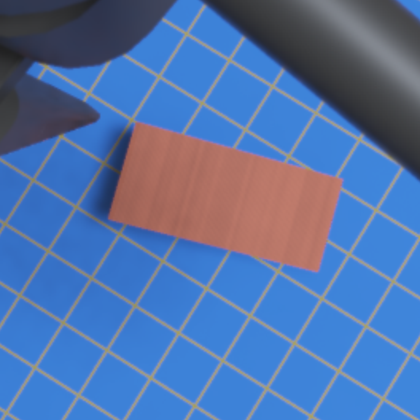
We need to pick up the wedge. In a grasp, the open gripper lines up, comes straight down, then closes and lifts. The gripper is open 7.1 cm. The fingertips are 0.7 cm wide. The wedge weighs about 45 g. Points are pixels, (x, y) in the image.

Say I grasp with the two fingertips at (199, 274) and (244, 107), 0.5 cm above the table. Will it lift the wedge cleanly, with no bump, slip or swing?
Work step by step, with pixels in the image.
Way in: clear.
The fingers overlap it by 1.2 cm from their tips.
Width at the pads: 3.9 cm
Once gripped, the pads press on it head-on.
Weight: about 45 g
Center of mass: (205, 192), 0.6 cm horizontally from the middle of where it's gripped
The pads can hold that.
Answer: Yes
